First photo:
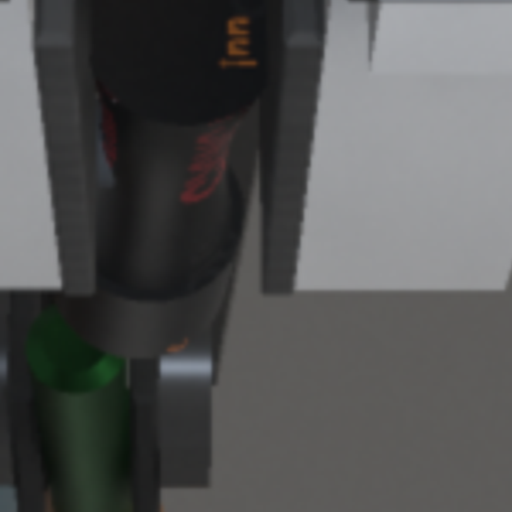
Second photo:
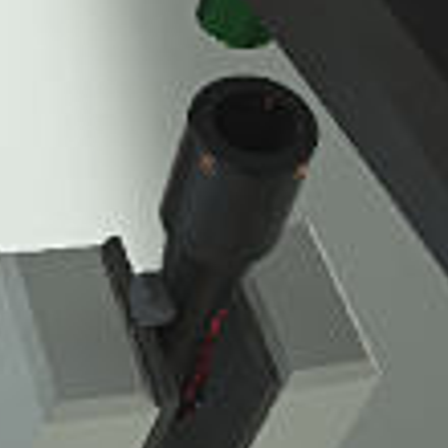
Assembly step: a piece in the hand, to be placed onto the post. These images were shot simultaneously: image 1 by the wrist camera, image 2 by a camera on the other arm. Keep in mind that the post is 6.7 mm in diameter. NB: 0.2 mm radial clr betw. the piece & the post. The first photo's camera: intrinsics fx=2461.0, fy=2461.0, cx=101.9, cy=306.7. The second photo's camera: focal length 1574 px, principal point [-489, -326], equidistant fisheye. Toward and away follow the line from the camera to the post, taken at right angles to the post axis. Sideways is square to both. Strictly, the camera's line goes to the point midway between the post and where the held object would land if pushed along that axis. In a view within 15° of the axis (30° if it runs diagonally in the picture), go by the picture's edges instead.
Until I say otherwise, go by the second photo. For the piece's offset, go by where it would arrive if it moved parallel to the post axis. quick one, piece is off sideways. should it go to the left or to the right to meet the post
to the left

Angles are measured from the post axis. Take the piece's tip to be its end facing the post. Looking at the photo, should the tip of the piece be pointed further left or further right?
It should be pointed further right.

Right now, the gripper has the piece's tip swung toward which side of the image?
Left

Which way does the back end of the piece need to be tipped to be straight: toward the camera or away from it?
The back end needs to be tipped toward the camera.
